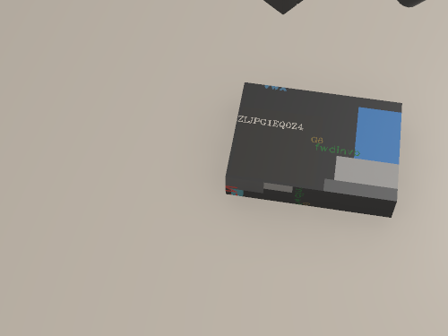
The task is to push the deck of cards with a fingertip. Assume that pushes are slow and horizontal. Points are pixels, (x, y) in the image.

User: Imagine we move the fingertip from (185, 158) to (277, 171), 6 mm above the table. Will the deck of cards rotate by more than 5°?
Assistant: Yes
